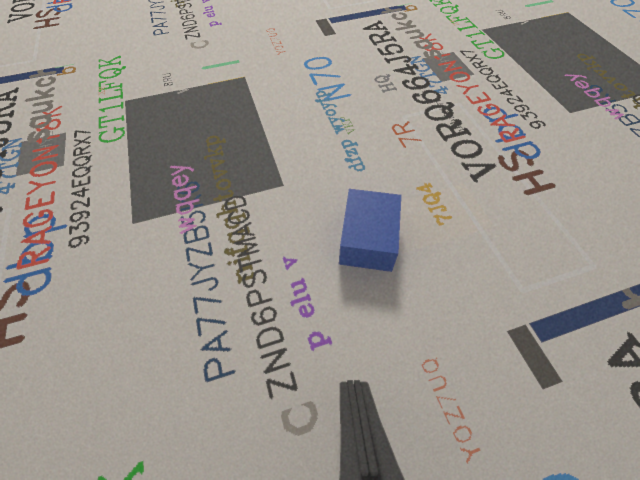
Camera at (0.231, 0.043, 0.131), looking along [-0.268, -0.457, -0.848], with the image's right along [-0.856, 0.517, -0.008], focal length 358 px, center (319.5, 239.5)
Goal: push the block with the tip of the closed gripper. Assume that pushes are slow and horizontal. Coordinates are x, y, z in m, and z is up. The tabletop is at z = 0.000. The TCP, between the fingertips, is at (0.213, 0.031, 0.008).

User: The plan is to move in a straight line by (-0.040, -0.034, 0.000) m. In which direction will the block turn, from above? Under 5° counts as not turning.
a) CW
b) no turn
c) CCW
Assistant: c
